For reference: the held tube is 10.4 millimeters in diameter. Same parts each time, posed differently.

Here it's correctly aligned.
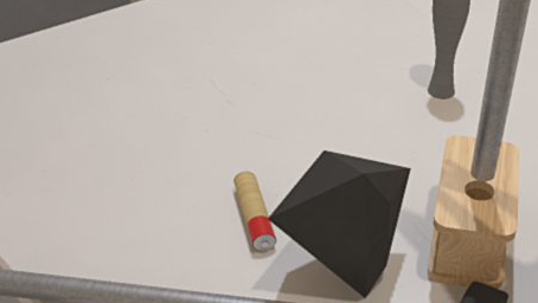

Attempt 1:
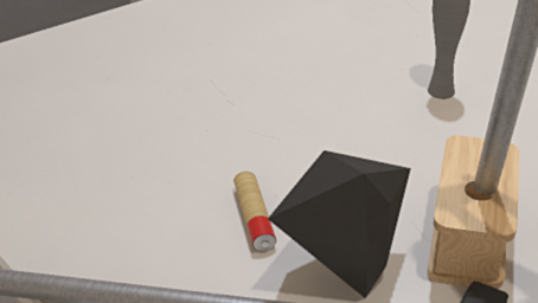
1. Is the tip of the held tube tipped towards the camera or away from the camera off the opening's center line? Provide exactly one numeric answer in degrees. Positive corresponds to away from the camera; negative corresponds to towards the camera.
+5
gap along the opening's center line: 0.7 mm

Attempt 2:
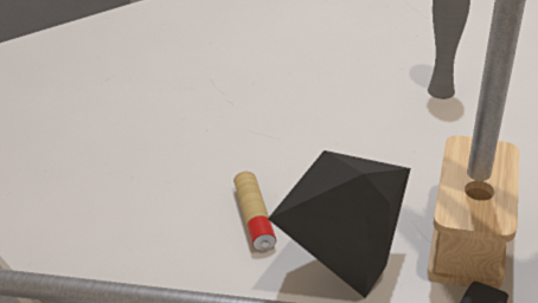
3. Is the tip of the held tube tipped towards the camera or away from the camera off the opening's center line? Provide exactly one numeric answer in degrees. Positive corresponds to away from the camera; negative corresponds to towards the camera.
0
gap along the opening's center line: 8.3 mm

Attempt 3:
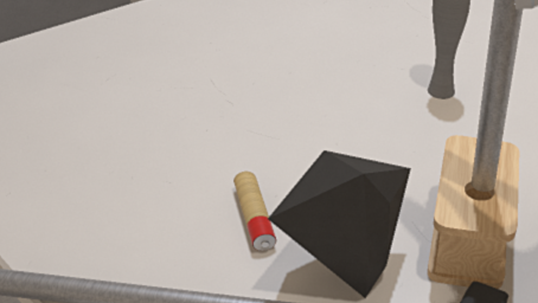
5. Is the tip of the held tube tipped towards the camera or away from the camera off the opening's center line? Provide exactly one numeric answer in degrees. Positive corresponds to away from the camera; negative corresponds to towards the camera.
-2
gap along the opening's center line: 1.5 mm

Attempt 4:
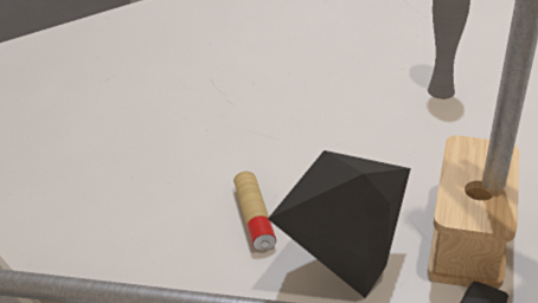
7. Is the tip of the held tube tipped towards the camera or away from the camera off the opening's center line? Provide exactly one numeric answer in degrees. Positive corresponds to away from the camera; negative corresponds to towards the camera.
0
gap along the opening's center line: 4.0 mm

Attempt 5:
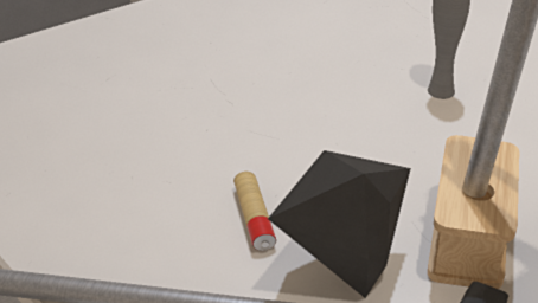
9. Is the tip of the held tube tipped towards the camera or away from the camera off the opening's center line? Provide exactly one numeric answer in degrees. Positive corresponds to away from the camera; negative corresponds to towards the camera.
-6
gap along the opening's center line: 0.8 mm
